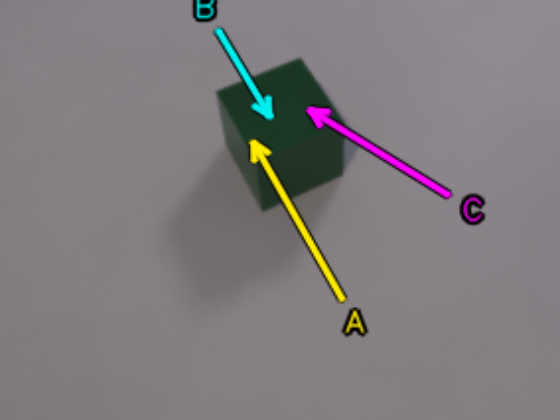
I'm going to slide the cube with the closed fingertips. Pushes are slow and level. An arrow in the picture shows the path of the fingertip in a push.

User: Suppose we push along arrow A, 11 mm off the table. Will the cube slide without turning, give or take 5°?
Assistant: No

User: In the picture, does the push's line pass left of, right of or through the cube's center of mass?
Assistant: Left of it

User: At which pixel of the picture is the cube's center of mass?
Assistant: (281, 134)

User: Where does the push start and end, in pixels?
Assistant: From (342, 299) to (253, 142)
